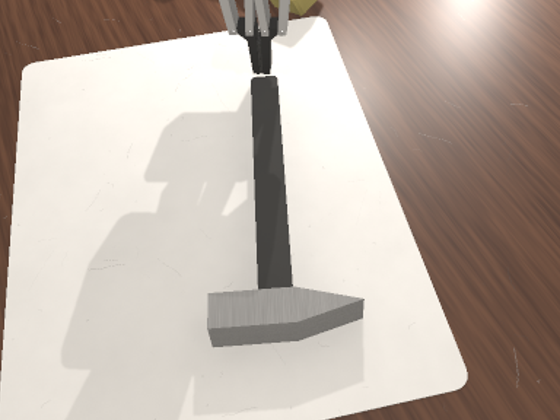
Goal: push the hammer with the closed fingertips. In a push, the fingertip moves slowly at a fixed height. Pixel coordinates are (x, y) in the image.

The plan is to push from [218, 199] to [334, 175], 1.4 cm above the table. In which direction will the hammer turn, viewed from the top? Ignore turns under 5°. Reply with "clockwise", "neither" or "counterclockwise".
clockwise

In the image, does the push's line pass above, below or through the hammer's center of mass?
Above it

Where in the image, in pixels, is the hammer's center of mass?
[271, 296]
